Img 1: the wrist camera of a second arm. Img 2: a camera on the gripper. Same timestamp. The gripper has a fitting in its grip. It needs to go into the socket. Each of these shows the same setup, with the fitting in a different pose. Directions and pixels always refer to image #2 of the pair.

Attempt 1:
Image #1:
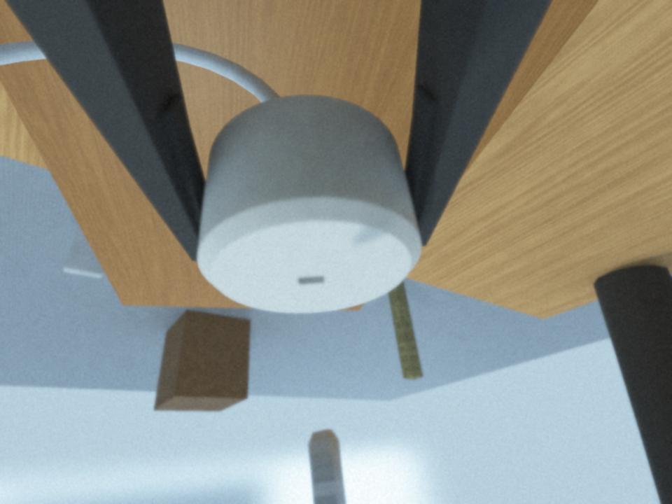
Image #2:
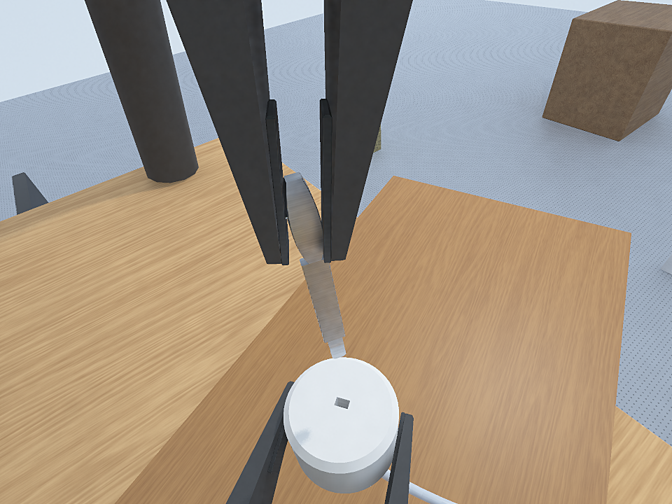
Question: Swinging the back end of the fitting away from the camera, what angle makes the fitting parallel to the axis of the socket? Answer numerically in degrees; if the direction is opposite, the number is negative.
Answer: +1
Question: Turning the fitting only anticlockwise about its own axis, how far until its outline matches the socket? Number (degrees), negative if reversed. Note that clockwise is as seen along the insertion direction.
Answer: -34
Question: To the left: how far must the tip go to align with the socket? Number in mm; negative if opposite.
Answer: +1.4
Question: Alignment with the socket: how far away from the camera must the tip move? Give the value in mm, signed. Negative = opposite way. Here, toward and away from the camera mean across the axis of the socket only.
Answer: -3.4
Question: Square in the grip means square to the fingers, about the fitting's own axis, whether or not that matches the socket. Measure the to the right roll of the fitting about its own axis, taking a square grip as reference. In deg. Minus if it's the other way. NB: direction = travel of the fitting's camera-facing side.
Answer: +11

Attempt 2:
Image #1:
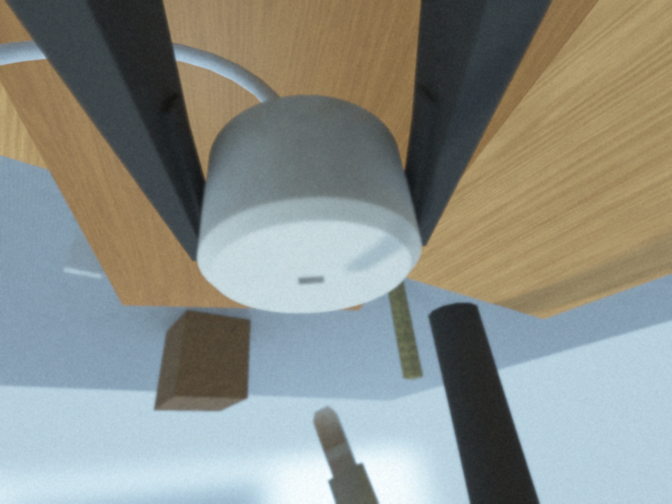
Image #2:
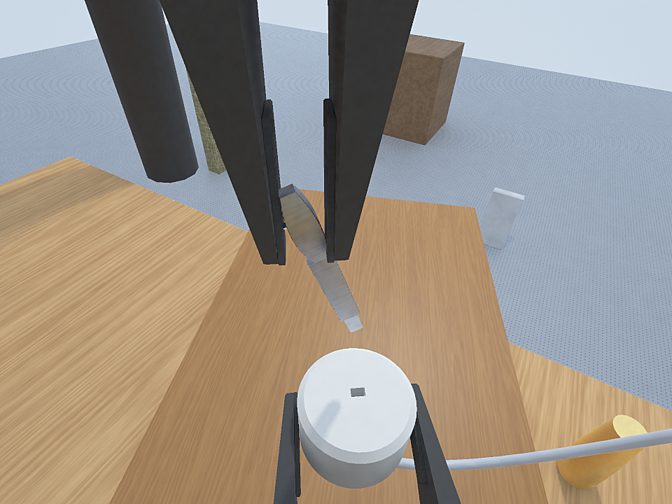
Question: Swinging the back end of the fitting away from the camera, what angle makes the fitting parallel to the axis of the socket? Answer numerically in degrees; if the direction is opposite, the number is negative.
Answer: +17
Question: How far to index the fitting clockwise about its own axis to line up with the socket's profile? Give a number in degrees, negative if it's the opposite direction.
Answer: +12
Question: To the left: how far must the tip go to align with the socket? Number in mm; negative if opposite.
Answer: -3.1
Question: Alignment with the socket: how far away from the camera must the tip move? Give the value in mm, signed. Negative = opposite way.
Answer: -10.4
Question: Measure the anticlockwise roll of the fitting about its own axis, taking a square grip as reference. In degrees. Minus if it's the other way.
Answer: +14

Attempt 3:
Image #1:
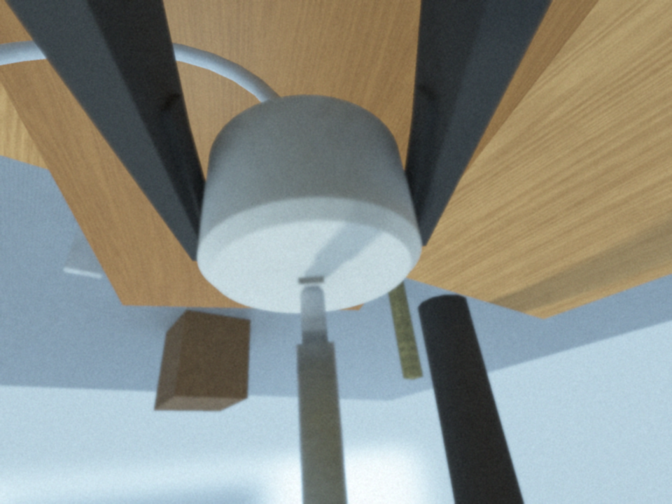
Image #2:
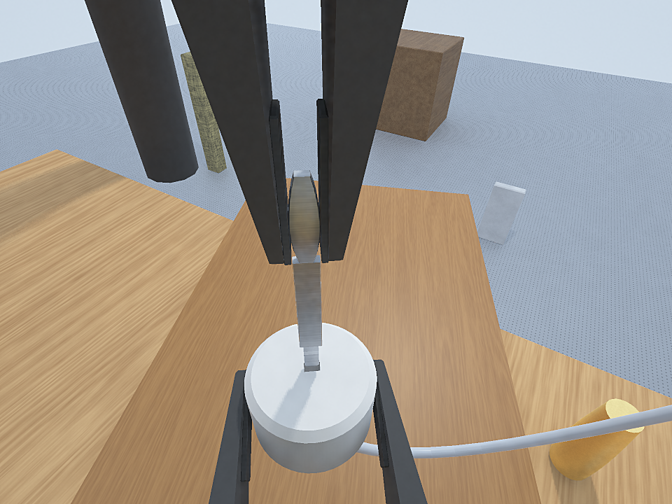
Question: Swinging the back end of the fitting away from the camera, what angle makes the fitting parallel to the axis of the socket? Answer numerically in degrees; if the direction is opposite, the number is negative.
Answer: 0
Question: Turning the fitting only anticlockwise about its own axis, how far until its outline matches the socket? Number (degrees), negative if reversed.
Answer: 0
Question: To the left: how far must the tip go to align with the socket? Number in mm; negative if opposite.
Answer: 0.0
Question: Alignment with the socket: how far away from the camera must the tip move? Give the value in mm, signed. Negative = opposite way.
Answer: 0.0
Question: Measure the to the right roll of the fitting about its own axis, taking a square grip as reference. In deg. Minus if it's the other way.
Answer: 0
